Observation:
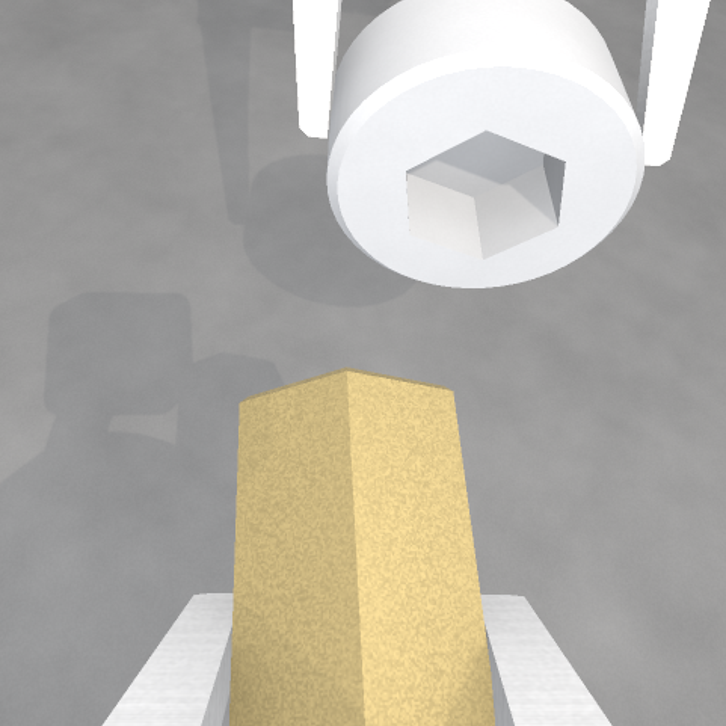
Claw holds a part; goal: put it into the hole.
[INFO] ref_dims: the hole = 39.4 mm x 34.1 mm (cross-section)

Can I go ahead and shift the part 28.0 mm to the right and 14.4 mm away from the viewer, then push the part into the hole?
No. Tilt the part's rear end 3° to the left and 11° toward the viewer, pivoting on its tip. Twist it 5° anticlockwise, as seen from its rear end. Then make that move, and push it straight in.
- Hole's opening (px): (484, 199)
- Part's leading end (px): (346, 412)
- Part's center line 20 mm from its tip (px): (353, 548)
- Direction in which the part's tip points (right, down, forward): [-0.06, -0.80, 0.60]
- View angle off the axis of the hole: 44°
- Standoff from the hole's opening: 61.2 mm
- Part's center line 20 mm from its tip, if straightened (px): (344, 539)
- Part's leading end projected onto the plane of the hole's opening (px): (352, 159)
